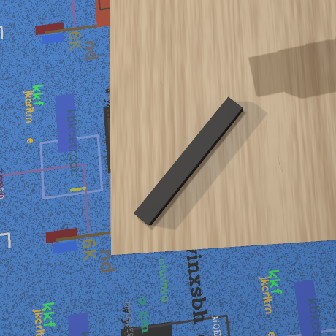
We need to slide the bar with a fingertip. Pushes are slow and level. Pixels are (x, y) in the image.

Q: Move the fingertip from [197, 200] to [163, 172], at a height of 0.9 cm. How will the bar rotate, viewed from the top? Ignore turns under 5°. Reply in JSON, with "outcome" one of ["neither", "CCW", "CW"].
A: {"outcome": "CW"}
